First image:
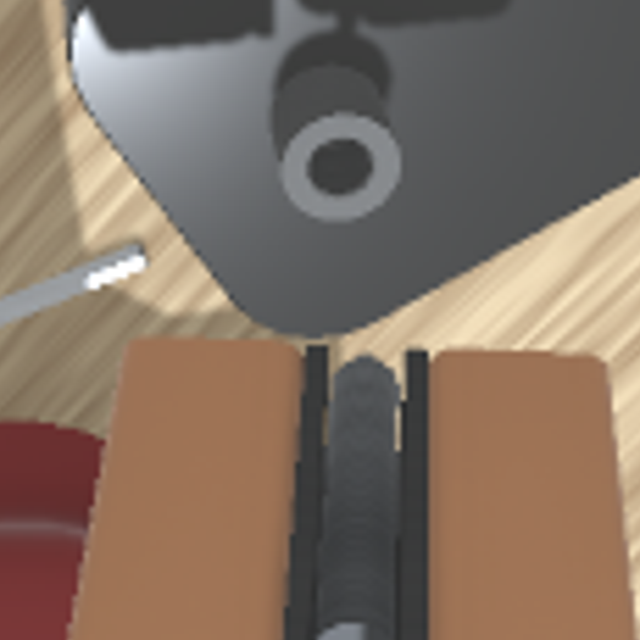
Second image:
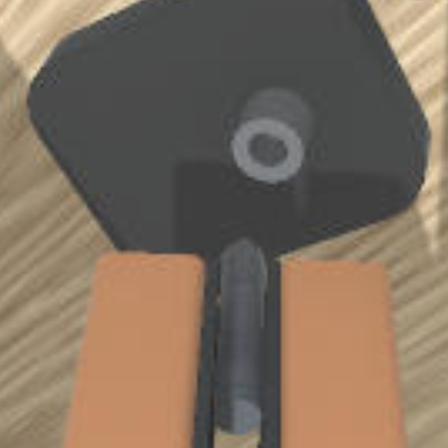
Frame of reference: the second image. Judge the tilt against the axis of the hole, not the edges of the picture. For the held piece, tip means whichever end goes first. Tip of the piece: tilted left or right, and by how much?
Left by 9°
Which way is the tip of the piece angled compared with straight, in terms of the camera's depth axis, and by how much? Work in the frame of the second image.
Away from the camera, 3°
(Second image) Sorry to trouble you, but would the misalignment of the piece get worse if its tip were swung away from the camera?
Yes
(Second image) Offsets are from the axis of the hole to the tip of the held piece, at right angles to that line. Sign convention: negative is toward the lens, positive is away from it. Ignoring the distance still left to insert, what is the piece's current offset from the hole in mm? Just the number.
-2.6
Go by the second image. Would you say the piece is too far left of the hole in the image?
No
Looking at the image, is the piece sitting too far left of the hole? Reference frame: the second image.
No
